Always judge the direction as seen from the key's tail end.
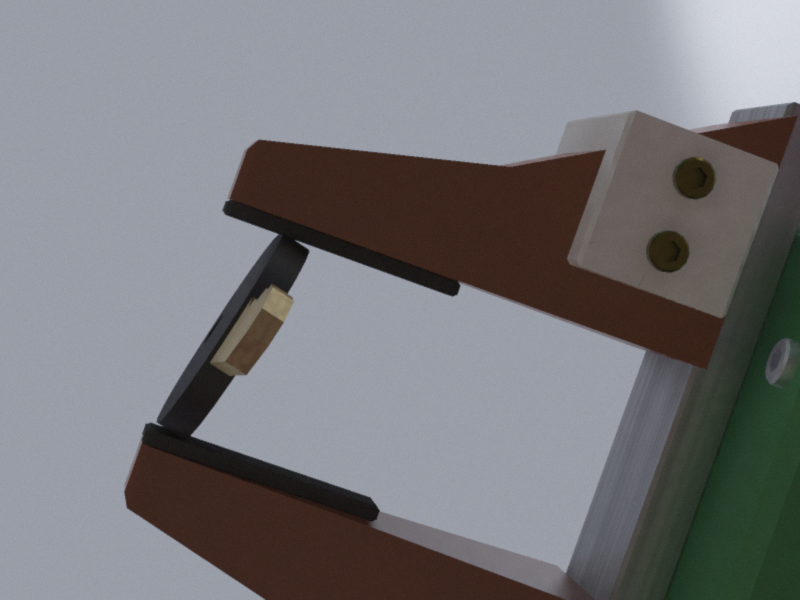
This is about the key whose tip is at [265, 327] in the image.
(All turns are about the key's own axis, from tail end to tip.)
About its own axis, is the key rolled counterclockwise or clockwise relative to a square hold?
Counterclockwise
